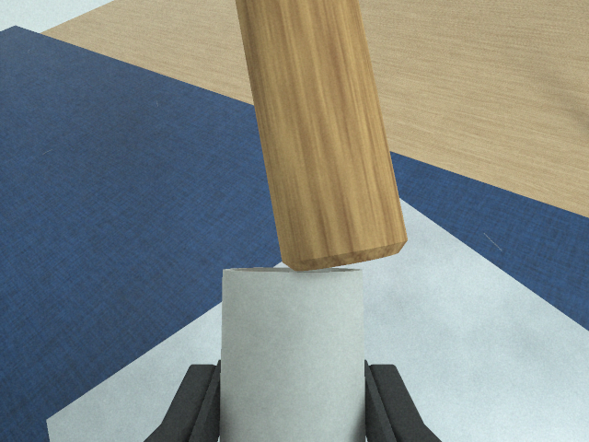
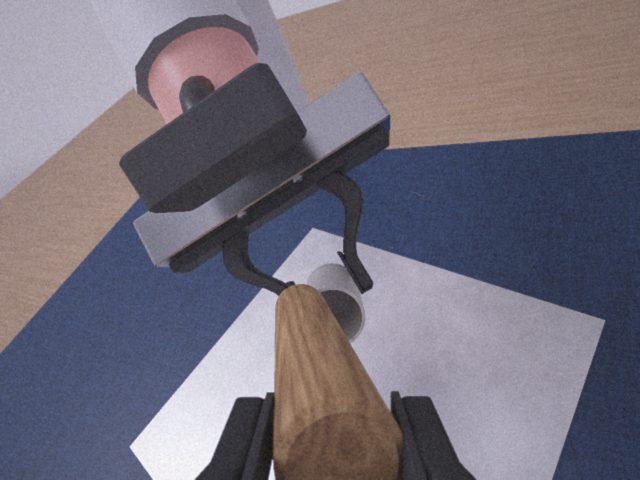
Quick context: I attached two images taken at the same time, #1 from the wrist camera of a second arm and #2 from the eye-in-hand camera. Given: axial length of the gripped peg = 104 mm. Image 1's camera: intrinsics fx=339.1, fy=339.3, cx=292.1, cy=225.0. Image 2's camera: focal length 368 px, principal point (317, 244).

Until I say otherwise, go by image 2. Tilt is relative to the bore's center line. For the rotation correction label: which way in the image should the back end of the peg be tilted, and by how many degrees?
Left, 7°
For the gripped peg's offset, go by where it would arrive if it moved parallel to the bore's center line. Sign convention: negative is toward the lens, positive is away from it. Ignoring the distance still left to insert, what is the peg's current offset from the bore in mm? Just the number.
-4.0
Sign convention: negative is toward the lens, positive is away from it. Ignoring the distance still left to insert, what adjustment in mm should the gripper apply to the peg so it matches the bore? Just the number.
4.0
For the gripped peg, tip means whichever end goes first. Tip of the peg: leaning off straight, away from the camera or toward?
Away
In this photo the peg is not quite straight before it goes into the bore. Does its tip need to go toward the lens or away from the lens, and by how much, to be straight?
Toward the lens, 7°
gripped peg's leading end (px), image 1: (345, 261)
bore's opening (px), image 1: (292, 269)
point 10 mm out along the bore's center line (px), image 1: (292, 222)
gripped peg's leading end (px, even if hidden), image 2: (300, 308)
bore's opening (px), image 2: (332, 317)
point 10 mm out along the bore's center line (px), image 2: (333, 327)
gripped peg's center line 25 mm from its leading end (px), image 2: (304, 324)
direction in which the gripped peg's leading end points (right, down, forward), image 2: [-0.11, -0.08, 0.99]
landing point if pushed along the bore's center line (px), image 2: (300, 306)
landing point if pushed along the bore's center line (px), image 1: (345, 271)
